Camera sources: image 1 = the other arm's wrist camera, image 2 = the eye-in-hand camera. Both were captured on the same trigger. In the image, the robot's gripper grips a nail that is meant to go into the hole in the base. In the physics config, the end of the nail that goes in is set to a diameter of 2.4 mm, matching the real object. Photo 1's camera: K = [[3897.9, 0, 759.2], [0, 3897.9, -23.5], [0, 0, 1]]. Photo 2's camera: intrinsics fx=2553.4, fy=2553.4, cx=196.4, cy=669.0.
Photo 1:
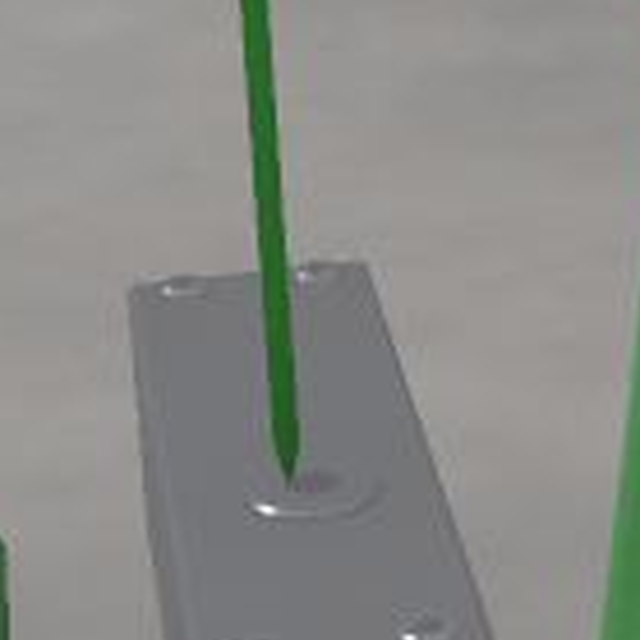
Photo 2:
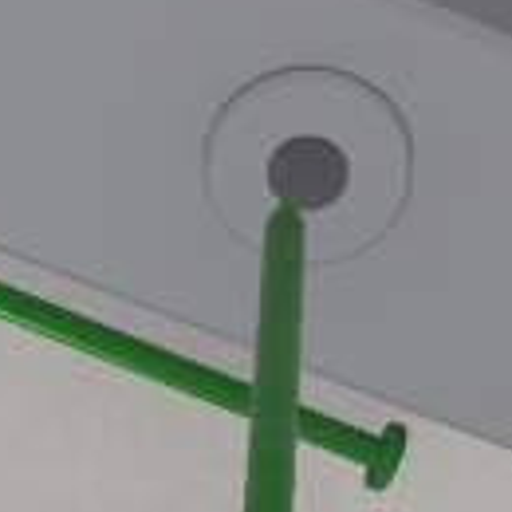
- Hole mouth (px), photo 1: (313, 483)
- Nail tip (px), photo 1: (289, 482)
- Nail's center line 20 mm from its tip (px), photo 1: (273, 270)
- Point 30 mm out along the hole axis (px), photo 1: (290, 162)
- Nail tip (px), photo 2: (286, 201)
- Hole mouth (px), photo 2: (307, 173)
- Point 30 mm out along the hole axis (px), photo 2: (295, 443)
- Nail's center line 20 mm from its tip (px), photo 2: (276, 372)
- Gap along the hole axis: 0.0 cm
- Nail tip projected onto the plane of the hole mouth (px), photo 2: (287, 199)
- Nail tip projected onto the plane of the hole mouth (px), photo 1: (289, 483)
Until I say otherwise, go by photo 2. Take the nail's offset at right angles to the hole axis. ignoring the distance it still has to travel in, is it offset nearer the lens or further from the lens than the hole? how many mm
further from the lens, 2 mm
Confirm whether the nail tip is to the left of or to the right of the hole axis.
Left
